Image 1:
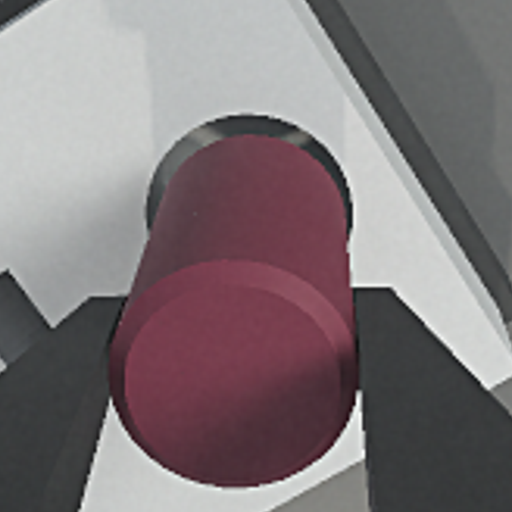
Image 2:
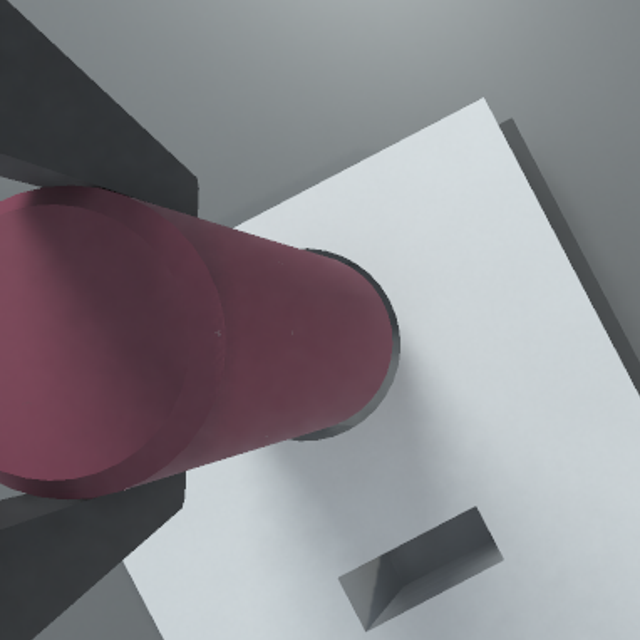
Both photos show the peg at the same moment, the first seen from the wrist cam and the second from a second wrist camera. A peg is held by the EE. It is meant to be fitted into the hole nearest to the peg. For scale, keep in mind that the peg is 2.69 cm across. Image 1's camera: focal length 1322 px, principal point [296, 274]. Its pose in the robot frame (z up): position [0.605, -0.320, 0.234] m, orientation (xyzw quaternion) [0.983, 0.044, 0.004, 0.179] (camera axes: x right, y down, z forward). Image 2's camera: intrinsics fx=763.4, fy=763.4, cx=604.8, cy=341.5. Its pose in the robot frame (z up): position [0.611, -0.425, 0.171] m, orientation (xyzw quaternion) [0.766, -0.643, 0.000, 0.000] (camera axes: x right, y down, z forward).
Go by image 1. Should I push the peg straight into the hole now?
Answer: Yes. It's lined up and straight, so slide it straight in.
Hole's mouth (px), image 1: [249, 215]
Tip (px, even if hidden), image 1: [252, 221]
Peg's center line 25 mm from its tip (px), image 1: [245, 283]
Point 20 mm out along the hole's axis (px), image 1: [243, 263]
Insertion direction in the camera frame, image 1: [0.01, -0.35, 0.94]
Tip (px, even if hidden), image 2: [309, 342]
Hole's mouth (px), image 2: [304, 344]
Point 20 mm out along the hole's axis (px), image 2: [243, 345]
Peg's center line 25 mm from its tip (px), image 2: [230, 342]
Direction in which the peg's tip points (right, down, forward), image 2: [0.00, 0.00, 1.00]
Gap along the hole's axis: 0 mm
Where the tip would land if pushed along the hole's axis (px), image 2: [309, 342]
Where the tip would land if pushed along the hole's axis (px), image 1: [252, 221]
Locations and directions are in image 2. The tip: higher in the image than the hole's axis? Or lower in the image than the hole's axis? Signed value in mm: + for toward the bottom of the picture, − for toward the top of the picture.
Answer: 0
